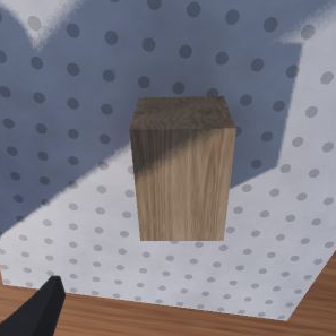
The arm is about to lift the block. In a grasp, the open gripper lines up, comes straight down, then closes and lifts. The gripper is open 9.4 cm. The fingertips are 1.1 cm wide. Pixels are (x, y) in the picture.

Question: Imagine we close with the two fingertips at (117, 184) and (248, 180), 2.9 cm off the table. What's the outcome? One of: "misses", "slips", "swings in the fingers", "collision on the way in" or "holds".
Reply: holds
